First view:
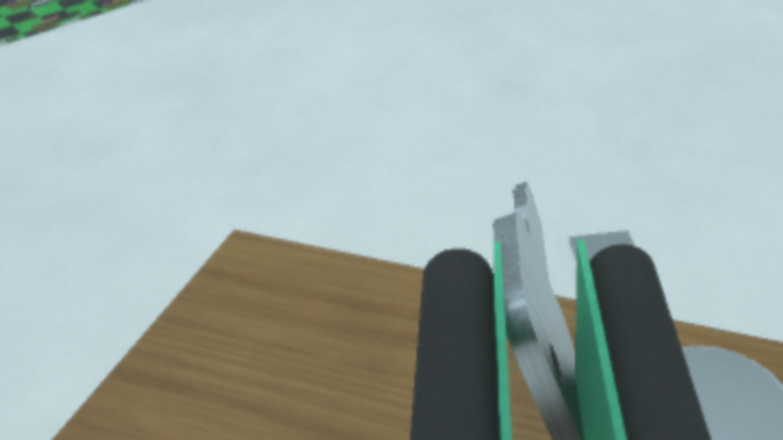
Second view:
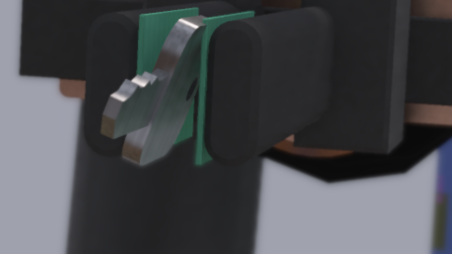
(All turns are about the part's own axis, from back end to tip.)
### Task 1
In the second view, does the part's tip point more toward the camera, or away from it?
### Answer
Toward
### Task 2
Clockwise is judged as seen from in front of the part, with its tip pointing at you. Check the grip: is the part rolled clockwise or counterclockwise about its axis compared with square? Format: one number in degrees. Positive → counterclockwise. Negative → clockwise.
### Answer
-19.7
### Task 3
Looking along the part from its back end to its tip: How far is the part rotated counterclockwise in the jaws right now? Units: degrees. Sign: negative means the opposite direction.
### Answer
+19.7
